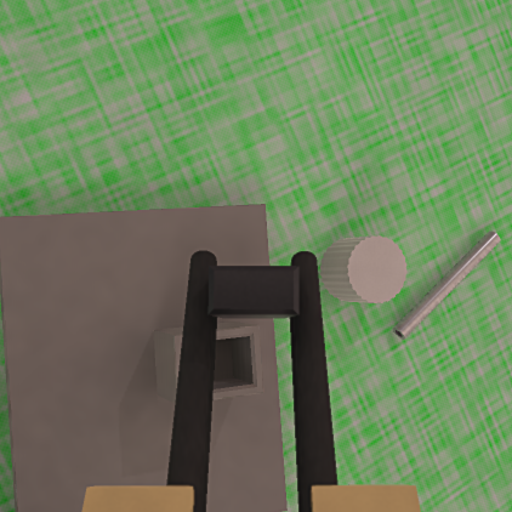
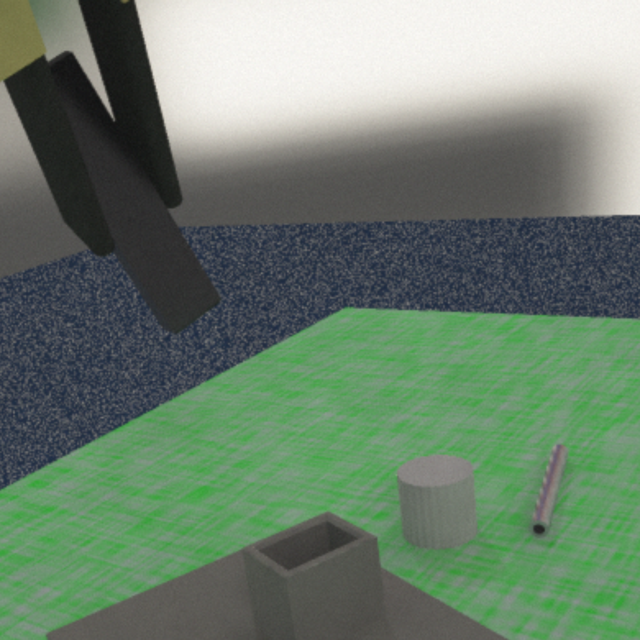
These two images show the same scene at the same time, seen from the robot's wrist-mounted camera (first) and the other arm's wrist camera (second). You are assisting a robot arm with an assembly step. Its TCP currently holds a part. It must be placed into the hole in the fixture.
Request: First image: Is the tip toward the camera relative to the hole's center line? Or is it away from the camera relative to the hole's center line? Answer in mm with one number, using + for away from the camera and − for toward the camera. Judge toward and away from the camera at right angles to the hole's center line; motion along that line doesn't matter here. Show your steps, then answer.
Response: The first image: tip at [253, 301], hole at [219, 364]
The second image: tip at [193, 317], hole at [308, 541]
Let g be the gap along the axis, d the offset away from the first image's camera, and s the offset downward in the first image
s ≈ -19.1 mm
In the first image it looks 3.6 mm out along the axis: 0.34 g + 0.94 d + 0.09 s = 3.6
In the second image it looks 61.6 mm out along the axis: 0.88 g + 0.12 d - 0.46 s = 61.6
Solving: g = 62.3 mm, d = -16.9 mm
Final answer: -16.9

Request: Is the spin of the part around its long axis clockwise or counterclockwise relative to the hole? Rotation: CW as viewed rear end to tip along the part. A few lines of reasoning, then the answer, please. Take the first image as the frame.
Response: Across its tip, its midline runs from [226, 301] to [280, 301]
Matched to the hole, that would run from [226, 304] to [280, 299]
So it's rolled about 5° clockwise
Final answer: Clockwise

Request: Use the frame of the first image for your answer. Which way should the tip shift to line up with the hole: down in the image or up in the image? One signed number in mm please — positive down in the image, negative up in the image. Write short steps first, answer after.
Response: Tip at [253, 301], hole at [219, 364]
Gap along the axis ≈ 62.2 mm
Pushed straight in, it lands at [182, 295]
Its miss has a component of 60.2 px up in the image
Scale that way ≈ 3.15 px/mm
Offset = 60.2 / 3.15 = 19.1 mm
Final answer: 19.1

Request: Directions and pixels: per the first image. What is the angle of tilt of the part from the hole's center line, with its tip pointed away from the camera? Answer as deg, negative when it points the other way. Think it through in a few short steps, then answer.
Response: Tip at [253, 301]
50 mm back along its center line: [253, 294]
If it were straight, that would be at [345, 308]
The difference has a component of 85.6 px toward the camera
At about 4.68 px/mm, that's 85.6 / 4.68 = 18.3 mm
Its rear end leans asin(18.3 / 50) = 21° that way, so its tip points away from the camera
Final answer: 21

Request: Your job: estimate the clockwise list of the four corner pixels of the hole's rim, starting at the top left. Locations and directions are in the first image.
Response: [183, 343], [251, 336], [254, 384], [187, 393]

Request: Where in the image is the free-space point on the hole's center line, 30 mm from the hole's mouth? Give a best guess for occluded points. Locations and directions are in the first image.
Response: [253, 374]

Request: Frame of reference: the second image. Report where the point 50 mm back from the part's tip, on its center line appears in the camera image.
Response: [85, 143]

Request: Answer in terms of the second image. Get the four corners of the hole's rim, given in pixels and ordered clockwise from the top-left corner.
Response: [257, 547], [325, 517], [359, 536], [289, 568]

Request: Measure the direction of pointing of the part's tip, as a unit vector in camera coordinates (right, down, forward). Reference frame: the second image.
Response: [0.48, 0.76, 0.43]

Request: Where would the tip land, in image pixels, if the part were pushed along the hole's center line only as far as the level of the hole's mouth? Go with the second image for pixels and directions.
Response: [232, 528]
